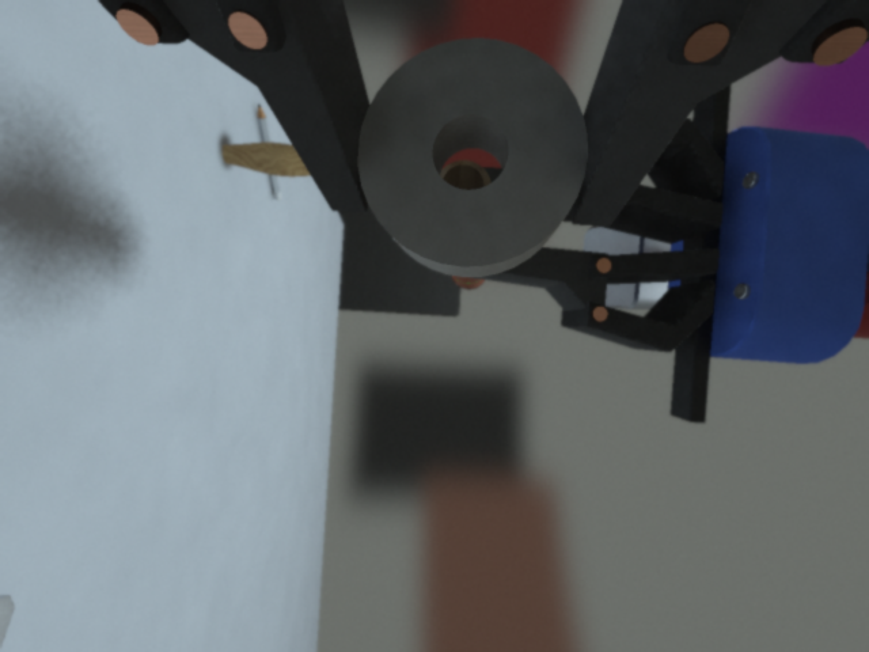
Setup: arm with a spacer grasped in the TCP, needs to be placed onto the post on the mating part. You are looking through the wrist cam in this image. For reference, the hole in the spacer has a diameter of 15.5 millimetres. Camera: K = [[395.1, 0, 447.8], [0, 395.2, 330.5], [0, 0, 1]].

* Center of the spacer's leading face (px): (471, 180)
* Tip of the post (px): (462, 185)
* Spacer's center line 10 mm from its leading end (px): (470, 162)
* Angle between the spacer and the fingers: 19°
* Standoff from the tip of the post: 2.3 mm
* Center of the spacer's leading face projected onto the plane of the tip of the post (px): (471, 183)
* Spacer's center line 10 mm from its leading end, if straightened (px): (471, 162)
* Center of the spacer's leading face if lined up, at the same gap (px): (462, 182)
